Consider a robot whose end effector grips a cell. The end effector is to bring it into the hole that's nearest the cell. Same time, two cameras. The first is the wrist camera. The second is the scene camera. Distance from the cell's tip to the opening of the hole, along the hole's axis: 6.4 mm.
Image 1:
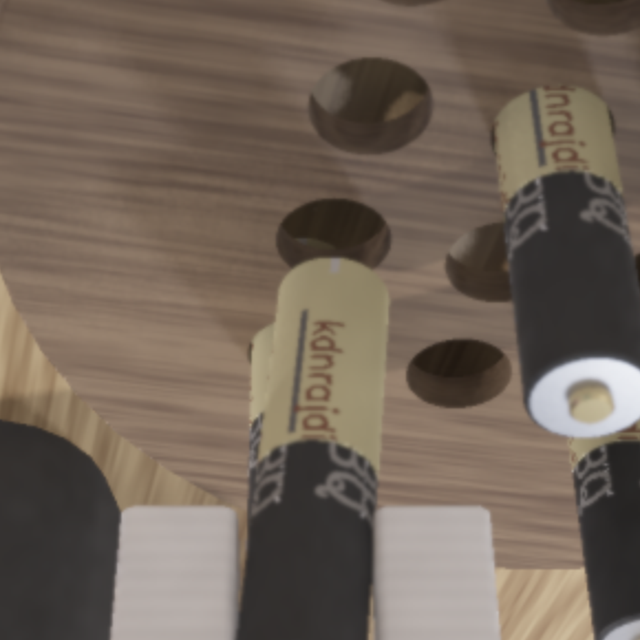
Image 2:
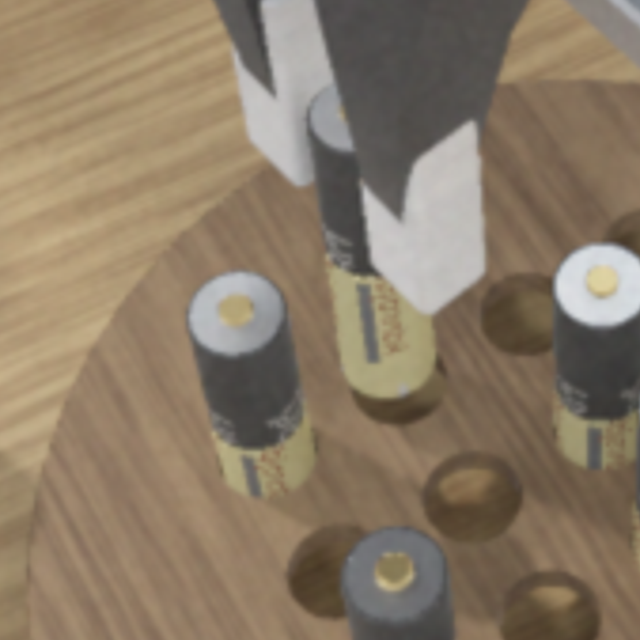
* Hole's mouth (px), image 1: (333, 240)
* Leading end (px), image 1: (334, 296)
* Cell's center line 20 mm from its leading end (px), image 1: (319, 453)
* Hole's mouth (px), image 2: (399, 381)
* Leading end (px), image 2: (388, 359)
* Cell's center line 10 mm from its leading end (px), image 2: (382, 308)
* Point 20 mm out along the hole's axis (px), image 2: (388, 294)
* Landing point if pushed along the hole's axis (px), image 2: (392, 387)
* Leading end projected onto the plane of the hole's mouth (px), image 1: (333, 248)

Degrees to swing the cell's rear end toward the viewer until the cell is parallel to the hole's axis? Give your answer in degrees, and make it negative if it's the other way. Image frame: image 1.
-3.1

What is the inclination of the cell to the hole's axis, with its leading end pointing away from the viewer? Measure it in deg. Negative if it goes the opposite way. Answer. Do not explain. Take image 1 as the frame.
3.1

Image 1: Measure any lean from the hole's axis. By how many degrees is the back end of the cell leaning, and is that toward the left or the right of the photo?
4.3°, toward the left.

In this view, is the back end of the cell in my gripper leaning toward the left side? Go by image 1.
Yes

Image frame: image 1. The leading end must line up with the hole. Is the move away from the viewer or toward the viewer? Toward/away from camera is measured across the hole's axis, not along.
Toward

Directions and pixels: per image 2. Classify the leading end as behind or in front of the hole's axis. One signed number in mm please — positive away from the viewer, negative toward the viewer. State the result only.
-0.5

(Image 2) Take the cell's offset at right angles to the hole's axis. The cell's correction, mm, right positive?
0.9 mm

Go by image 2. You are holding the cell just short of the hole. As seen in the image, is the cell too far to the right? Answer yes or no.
No
